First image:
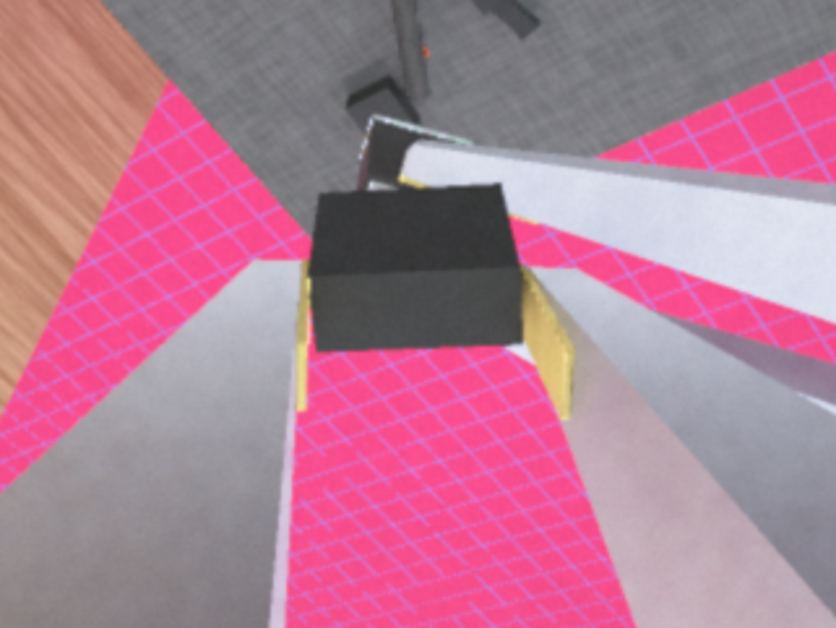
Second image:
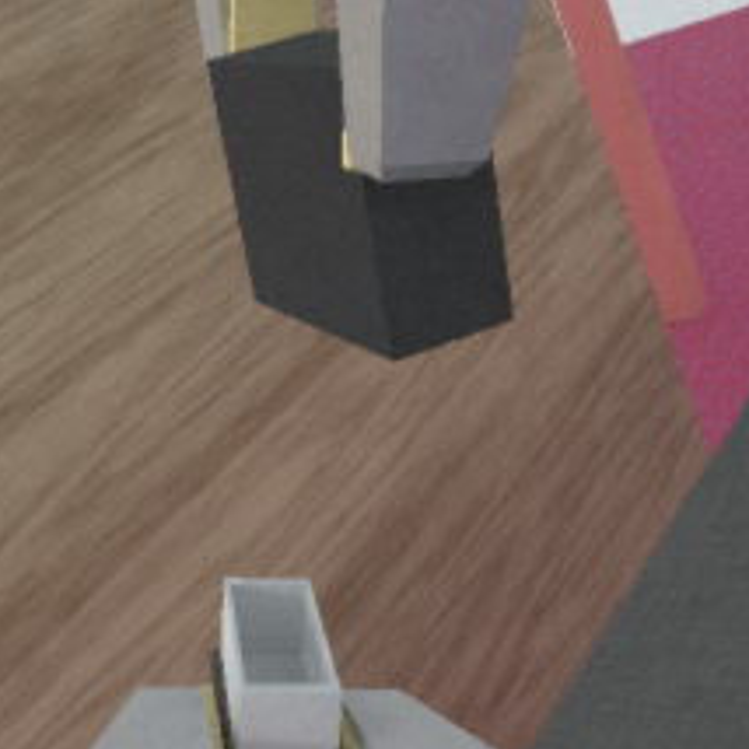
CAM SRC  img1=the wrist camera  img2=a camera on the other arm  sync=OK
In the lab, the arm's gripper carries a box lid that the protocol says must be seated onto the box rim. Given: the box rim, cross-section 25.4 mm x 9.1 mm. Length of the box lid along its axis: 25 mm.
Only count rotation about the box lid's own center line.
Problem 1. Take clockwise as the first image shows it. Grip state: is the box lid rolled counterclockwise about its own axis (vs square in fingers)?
yes
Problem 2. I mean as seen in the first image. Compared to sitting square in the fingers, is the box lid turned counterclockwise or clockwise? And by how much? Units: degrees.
counterclockwise, 7°
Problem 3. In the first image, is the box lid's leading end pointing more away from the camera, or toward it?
away
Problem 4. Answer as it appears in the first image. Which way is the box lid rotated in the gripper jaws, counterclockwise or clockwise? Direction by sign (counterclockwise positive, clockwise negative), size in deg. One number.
+7
